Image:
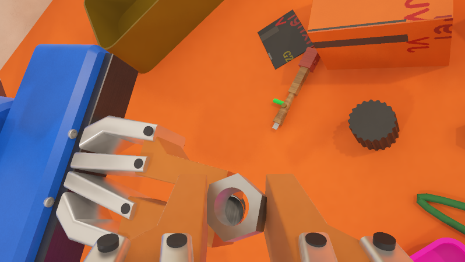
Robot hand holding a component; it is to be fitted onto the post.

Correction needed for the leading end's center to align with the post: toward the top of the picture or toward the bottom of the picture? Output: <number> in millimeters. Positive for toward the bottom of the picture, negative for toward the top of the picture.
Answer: 0.9

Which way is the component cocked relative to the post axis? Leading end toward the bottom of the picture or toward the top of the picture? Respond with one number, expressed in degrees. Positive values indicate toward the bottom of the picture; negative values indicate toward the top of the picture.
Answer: 7

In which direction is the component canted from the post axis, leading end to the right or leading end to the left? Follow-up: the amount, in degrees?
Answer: 19° right

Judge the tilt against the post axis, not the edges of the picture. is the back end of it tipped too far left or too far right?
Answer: left
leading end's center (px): (240, 209)
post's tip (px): (228, 211)
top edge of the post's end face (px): (228, 195)
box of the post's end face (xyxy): [213, 195, 244, 227]
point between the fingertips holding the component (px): (236, 205)
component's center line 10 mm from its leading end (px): (231, 206)
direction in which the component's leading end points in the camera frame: [0.37, 0.37, 0.85]

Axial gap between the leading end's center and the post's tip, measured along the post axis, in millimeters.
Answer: Hard to tell when looking along the axis: probably 0 to 13 mm. A look from the side would help.
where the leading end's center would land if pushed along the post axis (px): (240, 208)
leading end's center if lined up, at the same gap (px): (228, 211)
